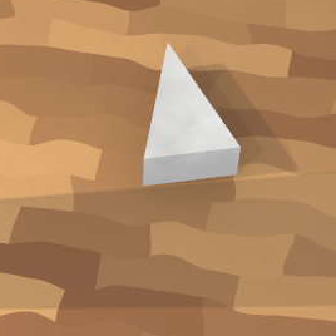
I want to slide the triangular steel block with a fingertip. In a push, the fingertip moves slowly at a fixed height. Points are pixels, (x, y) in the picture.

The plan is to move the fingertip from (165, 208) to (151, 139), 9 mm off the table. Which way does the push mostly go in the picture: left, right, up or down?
up

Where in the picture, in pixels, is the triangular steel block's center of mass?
(182, 128)

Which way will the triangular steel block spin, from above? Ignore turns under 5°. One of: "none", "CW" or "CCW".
CW
